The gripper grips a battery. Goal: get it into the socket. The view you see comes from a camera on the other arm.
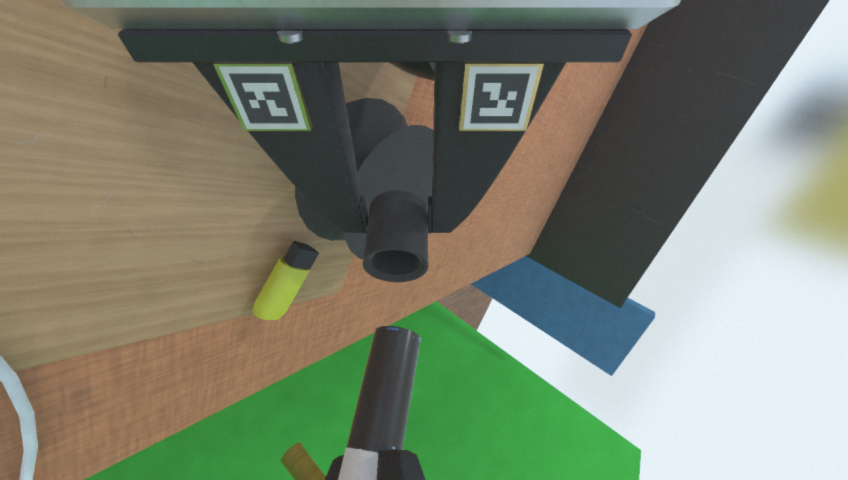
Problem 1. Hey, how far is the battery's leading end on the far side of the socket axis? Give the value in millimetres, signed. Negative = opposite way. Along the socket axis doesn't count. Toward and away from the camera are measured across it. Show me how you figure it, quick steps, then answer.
Tip at (398, 333), socket at (395, 266)
Gap along the axis ≈ 23.7 mm
Pushed straight in, it lands at (401, 267)
Its miss has a component of 0.9 px away from the camera
Scale that way ≈ 1.5 px/mm
Offset = 0.9 / 1.5 = 0.6 mm
Answer: 0.6

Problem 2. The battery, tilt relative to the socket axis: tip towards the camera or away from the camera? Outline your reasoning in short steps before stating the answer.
If it were straight, the battery would be seen about 70° from end-on
It's seen about 72° from end-on
Its back end leans 72 - 70 = 2° away from the camera, so its tip points towards the camera
Answer: towards
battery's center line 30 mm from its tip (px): (374, 448)
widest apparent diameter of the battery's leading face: 46 px
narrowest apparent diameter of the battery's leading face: 15 px
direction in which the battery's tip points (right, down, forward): [0.15, -0.81, 0.57]
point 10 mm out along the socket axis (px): (394, 292)
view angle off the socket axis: 59°
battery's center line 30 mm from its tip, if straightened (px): (392, 449)
